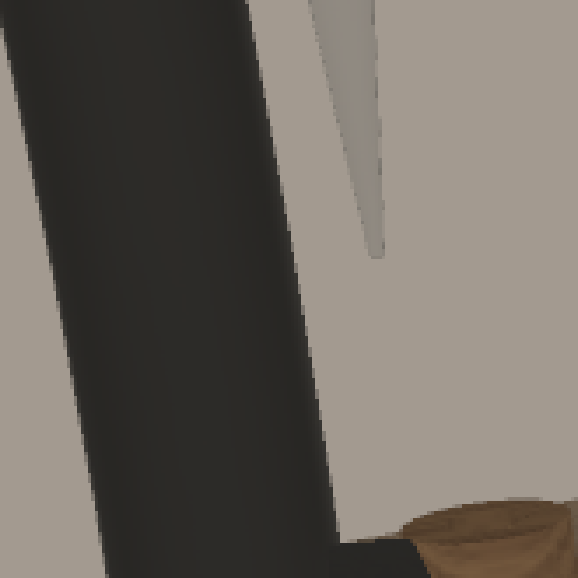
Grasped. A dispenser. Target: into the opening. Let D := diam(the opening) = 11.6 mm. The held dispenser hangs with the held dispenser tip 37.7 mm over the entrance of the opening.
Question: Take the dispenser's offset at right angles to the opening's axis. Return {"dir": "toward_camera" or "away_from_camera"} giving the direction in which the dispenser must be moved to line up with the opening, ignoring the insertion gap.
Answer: {"dir": "toward_camera"}
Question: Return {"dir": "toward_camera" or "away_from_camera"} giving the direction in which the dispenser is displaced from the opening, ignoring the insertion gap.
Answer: {"dir": "away_from_camera"}
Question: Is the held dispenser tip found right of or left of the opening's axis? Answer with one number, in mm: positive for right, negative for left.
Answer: -10
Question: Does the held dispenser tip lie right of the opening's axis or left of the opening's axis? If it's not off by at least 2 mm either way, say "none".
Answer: left
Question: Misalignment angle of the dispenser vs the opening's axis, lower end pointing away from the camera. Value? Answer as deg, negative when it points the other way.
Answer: 0
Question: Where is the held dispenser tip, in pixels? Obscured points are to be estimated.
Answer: [377, 256]
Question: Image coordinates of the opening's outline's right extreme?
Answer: [526, 515]
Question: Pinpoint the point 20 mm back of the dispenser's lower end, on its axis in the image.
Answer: [357, 115]
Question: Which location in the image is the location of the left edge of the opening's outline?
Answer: [443, 526]
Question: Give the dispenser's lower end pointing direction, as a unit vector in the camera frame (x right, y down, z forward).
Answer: [0.14, 0.99, 0.08]
